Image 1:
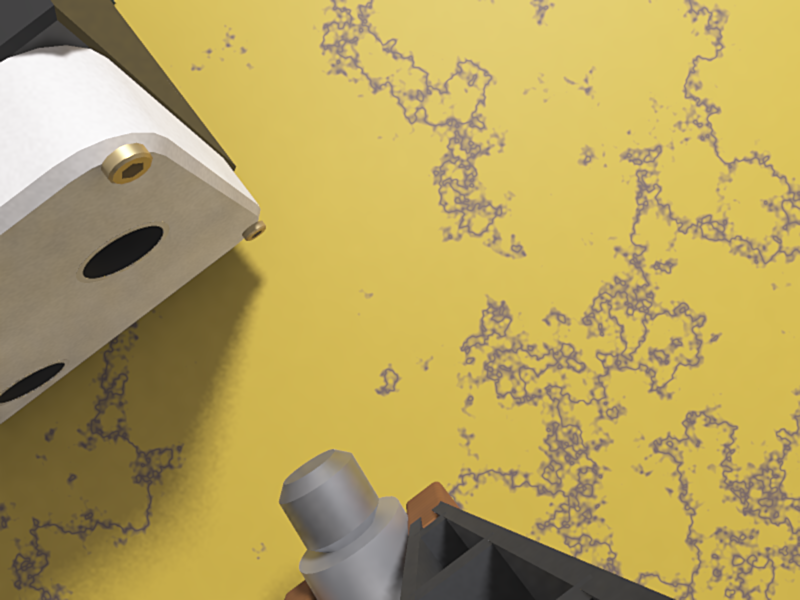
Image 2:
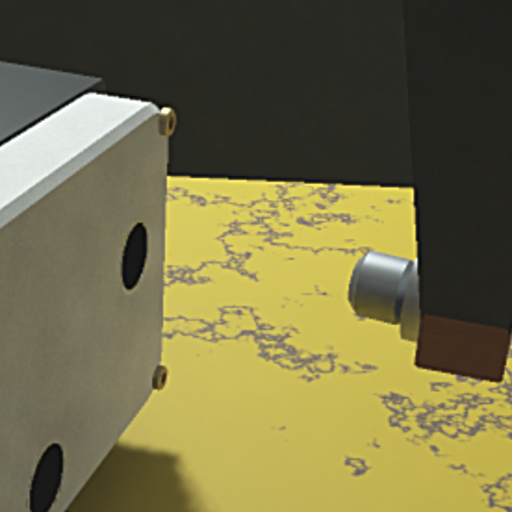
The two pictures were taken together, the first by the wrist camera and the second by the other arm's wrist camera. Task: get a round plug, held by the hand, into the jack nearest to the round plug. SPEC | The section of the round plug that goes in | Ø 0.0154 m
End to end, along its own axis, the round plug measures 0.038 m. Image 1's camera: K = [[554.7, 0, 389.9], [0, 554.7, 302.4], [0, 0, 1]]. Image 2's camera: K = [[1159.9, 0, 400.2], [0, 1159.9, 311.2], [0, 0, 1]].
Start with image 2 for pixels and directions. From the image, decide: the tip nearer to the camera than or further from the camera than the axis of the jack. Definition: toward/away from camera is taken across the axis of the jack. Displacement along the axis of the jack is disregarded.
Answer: Further
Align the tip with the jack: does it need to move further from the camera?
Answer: No
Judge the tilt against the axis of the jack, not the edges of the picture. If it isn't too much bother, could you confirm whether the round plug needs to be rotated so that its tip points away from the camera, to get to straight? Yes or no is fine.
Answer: No
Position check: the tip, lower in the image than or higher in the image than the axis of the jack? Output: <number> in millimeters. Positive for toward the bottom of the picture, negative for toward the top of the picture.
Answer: -3.7
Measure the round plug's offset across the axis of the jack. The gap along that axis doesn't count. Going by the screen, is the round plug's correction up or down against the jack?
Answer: The correction is down on the screen.
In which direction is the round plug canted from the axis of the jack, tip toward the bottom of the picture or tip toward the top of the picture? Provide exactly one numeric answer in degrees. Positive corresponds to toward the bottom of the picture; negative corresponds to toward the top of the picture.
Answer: -3.2
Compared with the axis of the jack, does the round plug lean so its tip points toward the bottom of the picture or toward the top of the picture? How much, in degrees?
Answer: 3.2° up
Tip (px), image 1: [309, 466]
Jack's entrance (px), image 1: [124, 252]
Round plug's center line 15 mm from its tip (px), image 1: [352, 537]
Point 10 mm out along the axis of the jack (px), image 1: [157, 295]
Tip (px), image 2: [355, 280]
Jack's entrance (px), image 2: [134, 256]
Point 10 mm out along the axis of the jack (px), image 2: [175, 263]
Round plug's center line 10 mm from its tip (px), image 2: [397, 290]
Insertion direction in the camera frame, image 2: [-0.98, -0.18, 0.11]
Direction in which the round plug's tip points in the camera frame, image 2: [-0.95, -0.23, 0.20]
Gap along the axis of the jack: 51.7 mm
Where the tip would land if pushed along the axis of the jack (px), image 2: [141, 241]
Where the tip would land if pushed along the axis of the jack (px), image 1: [136, 238]
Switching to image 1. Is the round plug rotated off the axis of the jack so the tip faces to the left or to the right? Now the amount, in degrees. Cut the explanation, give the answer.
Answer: 5.7° right
